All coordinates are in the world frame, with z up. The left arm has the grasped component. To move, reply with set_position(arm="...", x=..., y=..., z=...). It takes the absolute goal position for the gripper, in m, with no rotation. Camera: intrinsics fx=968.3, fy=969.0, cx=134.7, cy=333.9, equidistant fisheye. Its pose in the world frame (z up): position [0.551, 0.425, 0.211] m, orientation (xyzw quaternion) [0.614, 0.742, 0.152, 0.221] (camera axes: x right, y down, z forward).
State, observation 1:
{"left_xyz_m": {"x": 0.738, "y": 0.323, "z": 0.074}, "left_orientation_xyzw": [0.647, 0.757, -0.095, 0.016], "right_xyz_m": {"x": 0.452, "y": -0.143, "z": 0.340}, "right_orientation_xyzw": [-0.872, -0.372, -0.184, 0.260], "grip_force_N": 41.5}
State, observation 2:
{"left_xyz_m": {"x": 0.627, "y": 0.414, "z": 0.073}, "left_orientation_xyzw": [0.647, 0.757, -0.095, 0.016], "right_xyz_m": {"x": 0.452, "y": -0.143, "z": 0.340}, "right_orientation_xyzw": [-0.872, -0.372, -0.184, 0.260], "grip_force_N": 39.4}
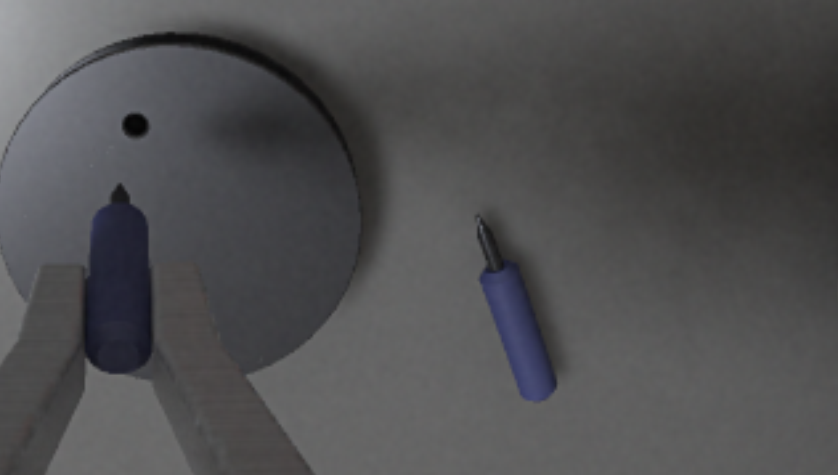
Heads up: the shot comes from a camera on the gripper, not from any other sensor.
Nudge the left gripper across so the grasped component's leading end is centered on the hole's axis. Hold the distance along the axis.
set_position(arm="left", x=0.623, y=0.413, z=0.073)
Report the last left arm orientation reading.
[0.647, 0.757, -0.095, 0.016]
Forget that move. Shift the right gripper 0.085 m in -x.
set_position(arm="right", x=0.367, y=-0.143, z=0.340)
